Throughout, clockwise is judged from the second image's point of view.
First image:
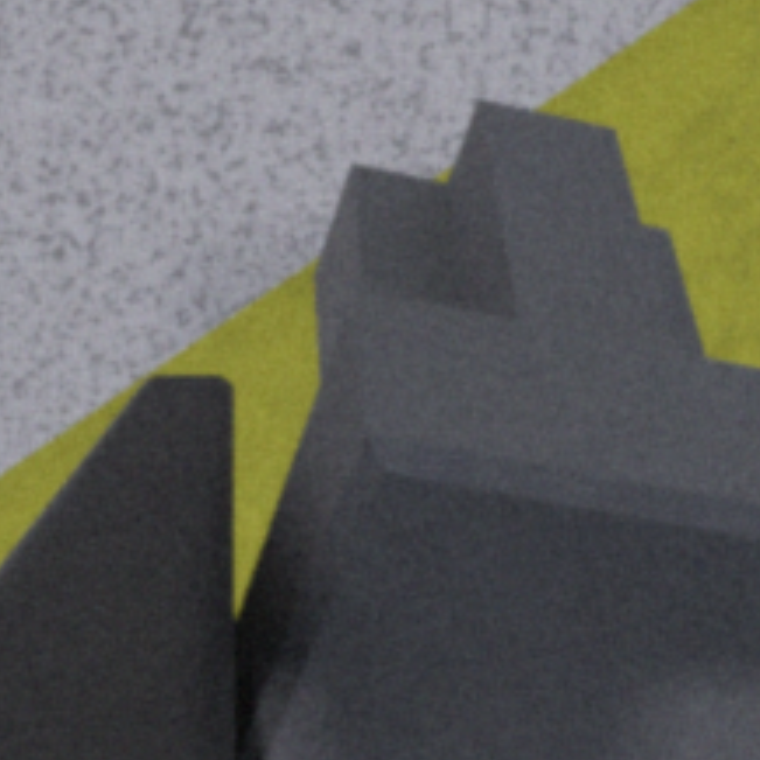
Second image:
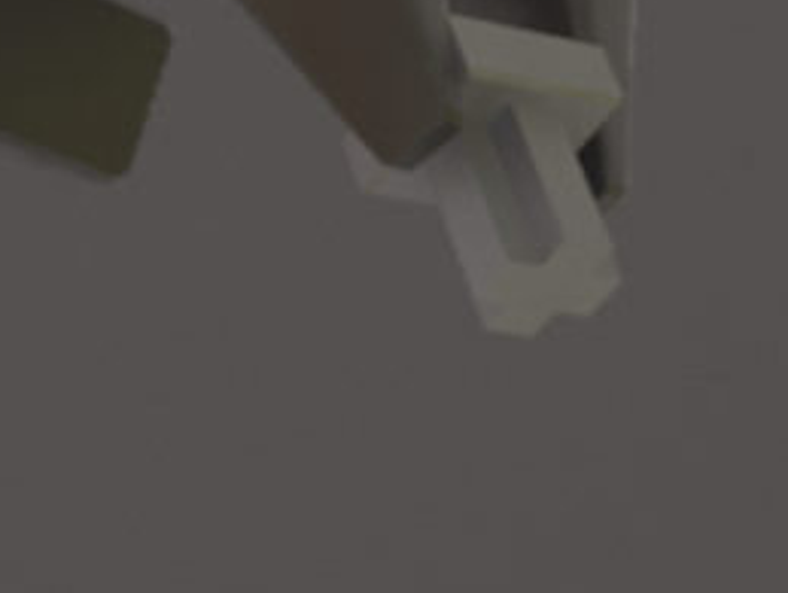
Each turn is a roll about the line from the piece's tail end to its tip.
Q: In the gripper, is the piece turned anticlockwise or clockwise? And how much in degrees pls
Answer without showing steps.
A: anticlockwise, 14 degrees

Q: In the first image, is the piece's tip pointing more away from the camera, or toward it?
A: away
